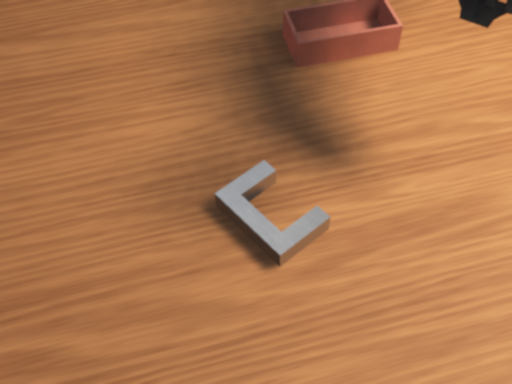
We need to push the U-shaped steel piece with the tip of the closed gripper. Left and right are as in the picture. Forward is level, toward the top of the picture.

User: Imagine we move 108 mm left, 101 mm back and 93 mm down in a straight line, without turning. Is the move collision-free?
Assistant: Yes.
